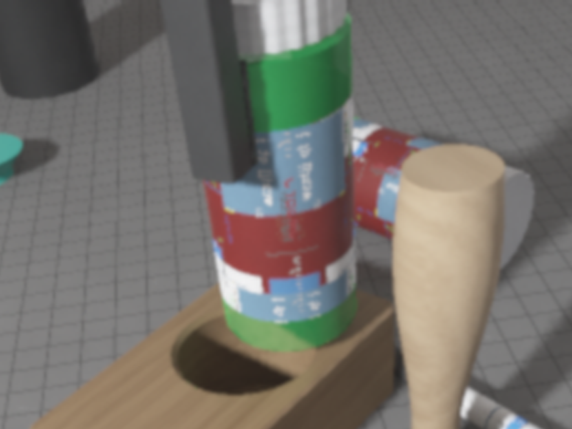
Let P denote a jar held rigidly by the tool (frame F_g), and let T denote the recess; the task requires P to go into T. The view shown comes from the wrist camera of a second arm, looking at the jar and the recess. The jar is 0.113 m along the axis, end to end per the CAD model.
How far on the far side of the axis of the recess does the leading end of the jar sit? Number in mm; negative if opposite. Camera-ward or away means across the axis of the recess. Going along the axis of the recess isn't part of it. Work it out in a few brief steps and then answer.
Lower end at x=291, y=313, recess at x=245, y=346
Gap along the axis ≈ 5.6 mm
Pushed straight in, it lands at x=292, y=325
Its miss has a component of 14.8 px away from the camera
Scale that way ≈ 1.55 px/mm
Offset = 14.8 / 1.55 = 9.5 mm
Answer: 9.5

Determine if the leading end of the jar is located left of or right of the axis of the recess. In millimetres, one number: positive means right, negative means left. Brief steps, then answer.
Lower end at x=291, y=313, recess at x=245, y=346
Gap along the axis ≈ 5.6 mm
Pushed straight in, it lands at x=292, y=325
Its miss has a component of 49.4 px right
Scale that way ≈ 2.6 px/mm
Offset = 49.4 / 2.6 = 19.0 mm
Answer: 19.0

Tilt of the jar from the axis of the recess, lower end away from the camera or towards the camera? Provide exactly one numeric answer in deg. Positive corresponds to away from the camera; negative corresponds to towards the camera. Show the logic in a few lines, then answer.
Lower end at x=291, y=313
50 mm back along its center line: x=279, y=190
If it were straight, that would be at x=278, y=186
The difference has a component of 3.1 px towards the camera
At about 1.42 px/mm, that's 3.1 / 1.42 = 2.2 mm
Its back end leans asin(2.2 / 50) = 3° that way, so its lower end points away from the camera
Answer: 3
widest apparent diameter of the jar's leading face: 119 px
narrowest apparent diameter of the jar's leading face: 73 px
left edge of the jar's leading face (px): x=232, y=320
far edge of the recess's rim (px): x=241, y=306
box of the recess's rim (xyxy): [176, 306, 315, 391]
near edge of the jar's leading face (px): x=297, y=351
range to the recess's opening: 31.6 cm
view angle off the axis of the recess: 54°
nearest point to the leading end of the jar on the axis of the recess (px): x=243, y=334
